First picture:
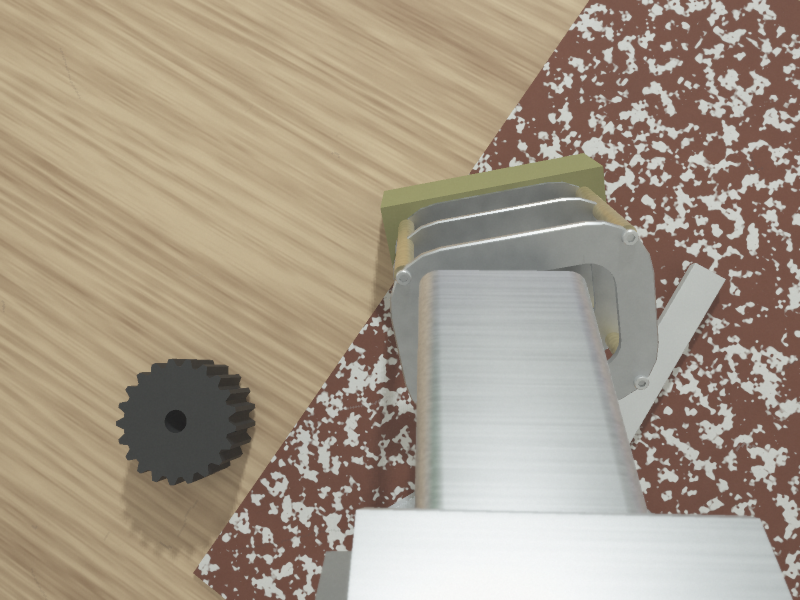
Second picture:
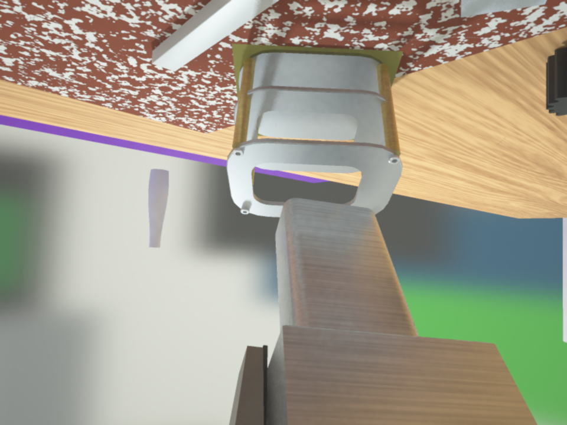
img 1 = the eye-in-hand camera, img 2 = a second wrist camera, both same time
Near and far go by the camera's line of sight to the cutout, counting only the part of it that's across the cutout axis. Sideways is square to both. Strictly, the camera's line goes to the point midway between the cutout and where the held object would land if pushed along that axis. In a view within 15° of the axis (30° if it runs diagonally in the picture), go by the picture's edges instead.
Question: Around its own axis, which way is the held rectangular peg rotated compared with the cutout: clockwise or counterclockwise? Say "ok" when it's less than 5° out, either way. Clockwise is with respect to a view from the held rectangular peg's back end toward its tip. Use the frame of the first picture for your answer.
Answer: clockwise
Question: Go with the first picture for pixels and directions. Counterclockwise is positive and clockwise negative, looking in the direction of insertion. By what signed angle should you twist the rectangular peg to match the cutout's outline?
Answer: +10.8°
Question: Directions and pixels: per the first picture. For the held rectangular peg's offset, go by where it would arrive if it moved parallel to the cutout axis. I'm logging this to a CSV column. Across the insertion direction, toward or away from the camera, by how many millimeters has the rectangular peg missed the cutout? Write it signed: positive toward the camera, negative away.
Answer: 12
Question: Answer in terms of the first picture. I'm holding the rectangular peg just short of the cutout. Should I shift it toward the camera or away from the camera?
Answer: I should shift it away from the camera.
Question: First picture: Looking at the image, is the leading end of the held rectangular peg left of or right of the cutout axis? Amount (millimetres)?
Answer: left, 7 mm
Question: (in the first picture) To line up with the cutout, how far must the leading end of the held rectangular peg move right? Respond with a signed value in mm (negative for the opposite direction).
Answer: +7
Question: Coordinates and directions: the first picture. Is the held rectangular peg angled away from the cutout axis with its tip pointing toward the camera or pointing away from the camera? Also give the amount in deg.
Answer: toward, 18.9°
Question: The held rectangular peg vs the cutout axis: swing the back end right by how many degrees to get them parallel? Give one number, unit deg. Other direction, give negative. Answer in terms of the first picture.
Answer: +7.9
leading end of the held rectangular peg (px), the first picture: (499, 310)
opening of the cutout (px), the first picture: (534, 327)
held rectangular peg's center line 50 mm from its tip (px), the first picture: (520, 495)
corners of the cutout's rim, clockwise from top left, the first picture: (441, 288), (614, 258), (623, 365), (460, 391)
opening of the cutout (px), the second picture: (305, 187)
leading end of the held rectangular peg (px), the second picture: (324, 226)
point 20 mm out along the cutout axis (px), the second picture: (304, 230)
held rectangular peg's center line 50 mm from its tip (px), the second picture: (344, 329)
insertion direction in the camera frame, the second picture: [0.04, -0.86, 0.51]
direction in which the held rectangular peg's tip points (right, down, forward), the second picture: [-0.05, -0.63, 0.77]
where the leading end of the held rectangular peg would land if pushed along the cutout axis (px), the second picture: (323, 202)
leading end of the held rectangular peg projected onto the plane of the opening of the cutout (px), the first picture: (494, 293)
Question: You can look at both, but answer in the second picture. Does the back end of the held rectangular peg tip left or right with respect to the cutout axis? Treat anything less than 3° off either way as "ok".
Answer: right
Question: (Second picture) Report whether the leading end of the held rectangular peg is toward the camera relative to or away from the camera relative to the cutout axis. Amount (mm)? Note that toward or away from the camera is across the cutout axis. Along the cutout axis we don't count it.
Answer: away, 12 mm
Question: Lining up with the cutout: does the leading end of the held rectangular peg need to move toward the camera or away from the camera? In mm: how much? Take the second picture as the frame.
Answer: toward, 12 mm
